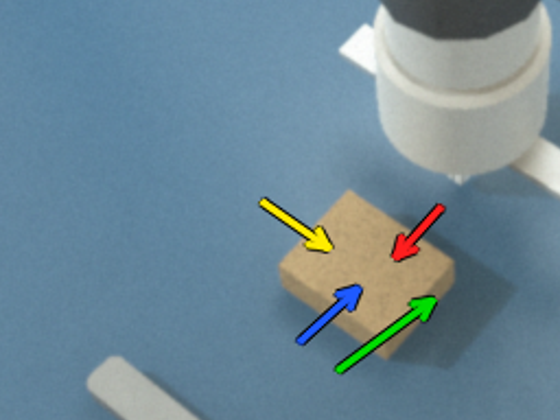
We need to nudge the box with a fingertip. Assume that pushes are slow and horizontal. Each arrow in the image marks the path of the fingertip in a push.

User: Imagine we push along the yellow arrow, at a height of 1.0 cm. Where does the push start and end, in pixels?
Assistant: From (263, 202) to (327, 247)

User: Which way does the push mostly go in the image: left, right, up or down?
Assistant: right

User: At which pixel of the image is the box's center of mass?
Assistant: (367, 273)

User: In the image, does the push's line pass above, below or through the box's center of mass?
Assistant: Through it

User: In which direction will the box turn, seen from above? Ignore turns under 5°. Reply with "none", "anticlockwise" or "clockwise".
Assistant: none
